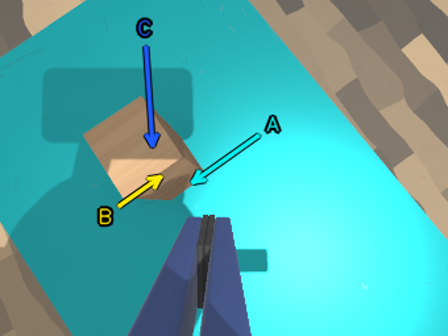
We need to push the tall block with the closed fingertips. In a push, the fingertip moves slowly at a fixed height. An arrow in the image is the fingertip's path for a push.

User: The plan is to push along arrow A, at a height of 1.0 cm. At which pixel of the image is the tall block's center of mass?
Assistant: (159, 159)

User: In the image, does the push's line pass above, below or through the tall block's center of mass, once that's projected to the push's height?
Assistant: Below it

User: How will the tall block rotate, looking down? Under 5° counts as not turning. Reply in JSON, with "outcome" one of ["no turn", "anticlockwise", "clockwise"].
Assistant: {"outcome": "clockwise"}
